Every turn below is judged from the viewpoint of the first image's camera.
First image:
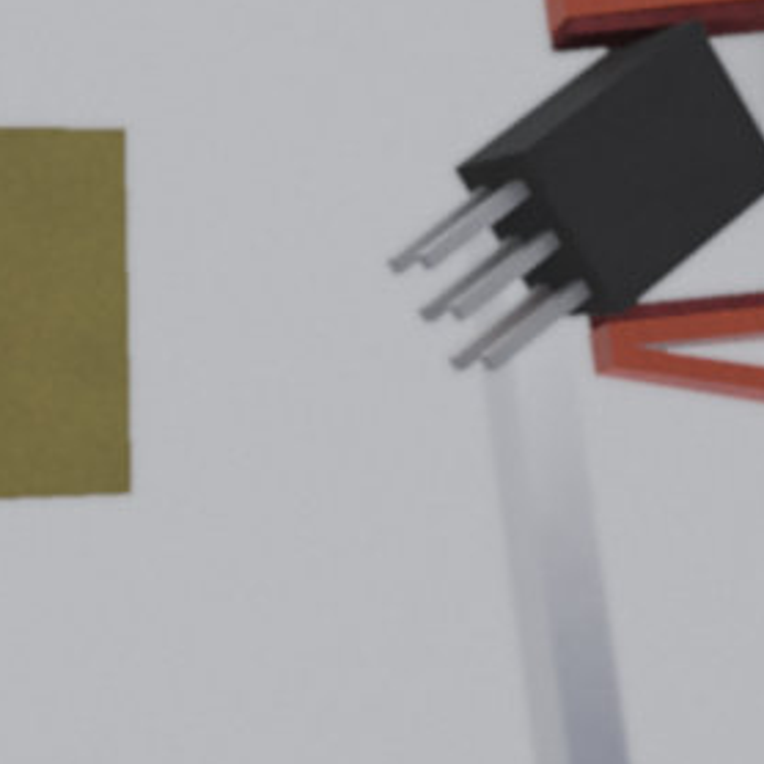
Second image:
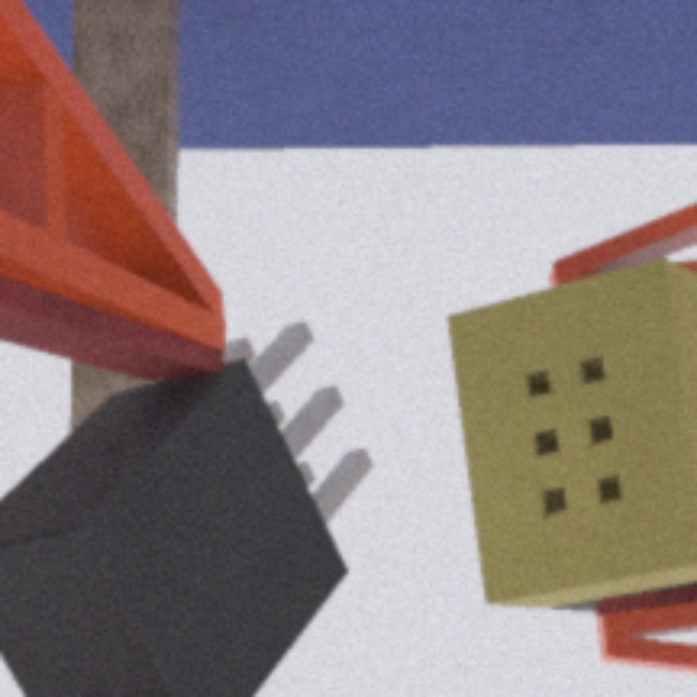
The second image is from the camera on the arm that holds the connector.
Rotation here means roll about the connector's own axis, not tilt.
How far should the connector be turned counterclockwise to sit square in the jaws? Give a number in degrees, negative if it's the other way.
9
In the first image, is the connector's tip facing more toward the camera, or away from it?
toward
